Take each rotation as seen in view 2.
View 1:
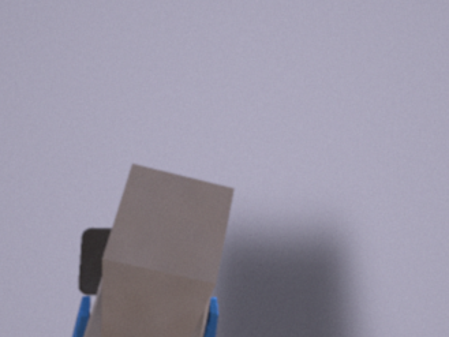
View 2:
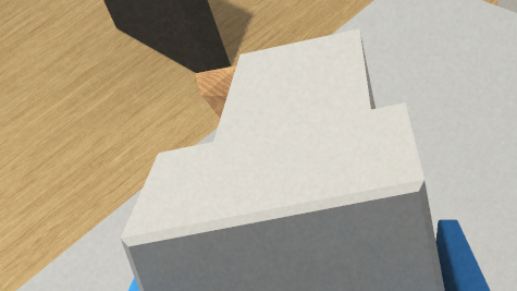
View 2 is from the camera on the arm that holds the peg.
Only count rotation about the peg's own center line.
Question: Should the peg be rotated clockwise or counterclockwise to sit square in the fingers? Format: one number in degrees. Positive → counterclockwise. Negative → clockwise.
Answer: -12
